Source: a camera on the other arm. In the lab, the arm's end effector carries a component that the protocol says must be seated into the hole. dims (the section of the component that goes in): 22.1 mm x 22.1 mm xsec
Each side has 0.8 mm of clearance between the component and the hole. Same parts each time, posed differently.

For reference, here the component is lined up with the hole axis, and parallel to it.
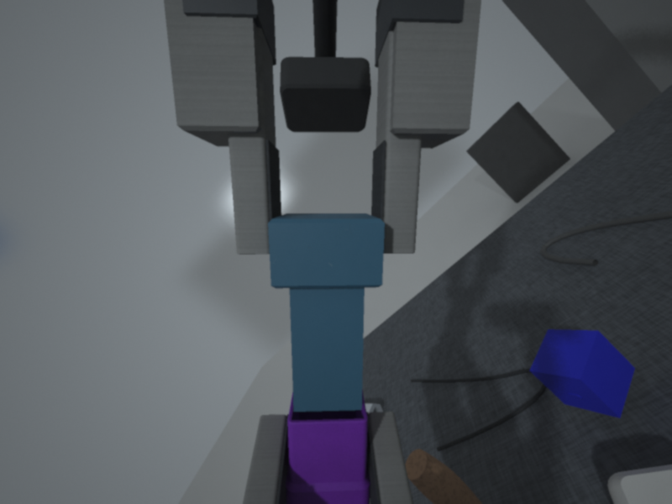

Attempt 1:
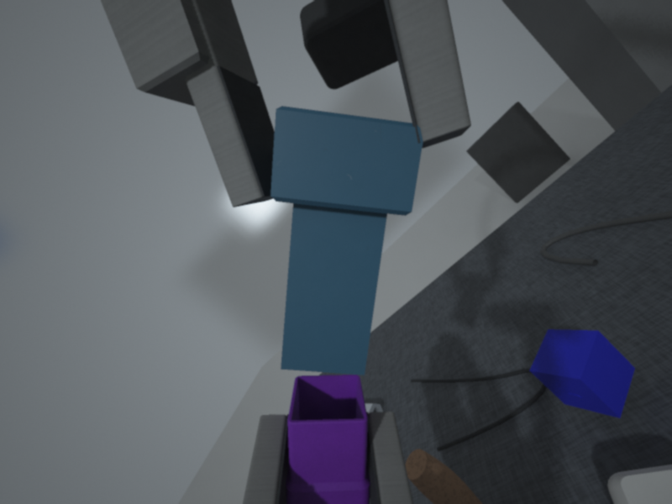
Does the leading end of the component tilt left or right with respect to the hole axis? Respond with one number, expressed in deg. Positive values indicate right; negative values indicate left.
-6
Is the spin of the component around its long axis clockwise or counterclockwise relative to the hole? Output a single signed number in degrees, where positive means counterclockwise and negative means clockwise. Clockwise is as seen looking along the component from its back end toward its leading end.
0
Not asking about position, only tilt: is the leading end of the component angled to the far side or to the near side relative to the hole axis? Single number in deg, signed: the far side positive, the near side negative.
0
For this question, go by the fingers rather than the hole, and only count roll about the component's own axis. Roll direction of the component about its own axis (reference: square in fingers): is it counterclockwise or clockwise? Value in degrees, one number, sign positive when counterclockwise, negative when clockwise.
+21
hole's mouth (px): [327, 395]
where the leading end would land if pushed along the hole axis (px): [323, 423]

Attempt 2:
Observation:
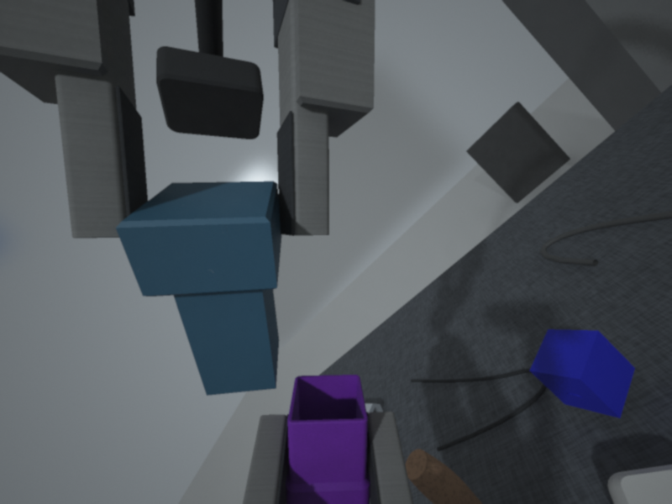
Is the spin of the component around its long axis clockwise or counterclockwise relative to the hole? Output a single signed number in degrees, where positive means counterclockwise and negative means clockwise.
+5
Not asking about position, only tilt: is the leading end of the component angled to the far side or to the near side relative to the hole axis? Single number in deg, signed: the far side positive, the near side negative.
+18
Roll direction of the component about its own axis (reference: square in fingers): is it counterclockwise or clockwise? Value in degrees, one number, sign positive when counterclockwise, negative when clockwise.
-13
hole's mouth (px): [327, 395]
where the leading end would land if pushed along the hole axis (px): [248, 392]

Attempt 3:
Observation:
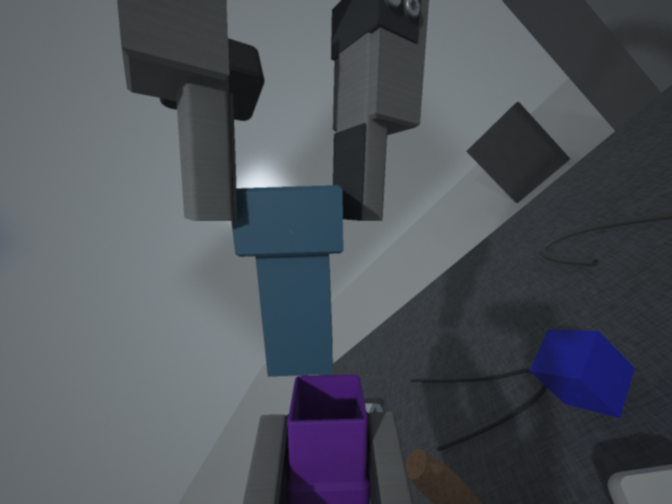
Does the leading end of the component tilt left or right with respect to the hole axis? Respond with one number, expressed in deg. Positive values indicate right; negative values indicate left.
+2
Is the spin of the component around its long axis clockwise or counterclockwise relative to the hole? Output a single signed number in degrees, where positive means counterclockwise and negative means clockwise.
-1
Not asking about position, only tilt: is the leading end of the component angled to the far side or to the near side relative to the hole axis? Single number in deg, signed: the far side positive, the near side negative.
+2
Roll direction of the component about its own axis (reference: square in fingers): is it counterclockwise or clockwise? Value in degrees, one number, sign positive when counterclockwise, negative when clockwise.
-32
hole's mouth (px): [327, 395]
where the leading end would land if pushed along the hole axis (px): [304, 385]
